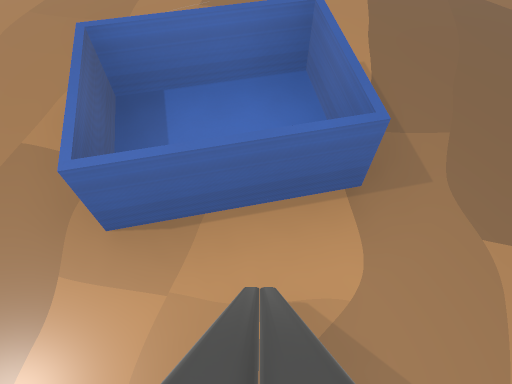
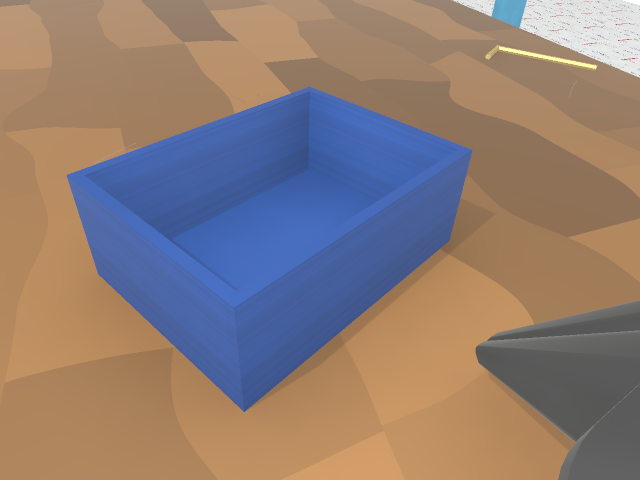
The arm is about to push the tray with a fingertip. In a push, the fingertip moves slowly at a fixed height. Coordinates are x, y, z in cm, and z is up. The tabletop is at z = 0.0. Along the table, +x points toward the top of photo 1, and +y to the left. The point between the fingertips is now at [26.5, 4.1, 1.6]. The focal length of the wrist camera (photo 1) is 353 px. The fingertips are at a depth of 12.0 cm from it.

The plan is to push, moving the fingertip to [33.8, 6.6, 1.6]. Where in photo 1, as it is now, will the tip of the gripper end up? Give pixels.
[204, 132]

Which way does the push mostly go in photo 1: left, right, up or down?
up

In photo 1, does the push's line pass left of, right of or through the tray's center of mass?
Left of it

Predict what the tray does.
It slides, and turns clockwise by about 15° (seen from above).
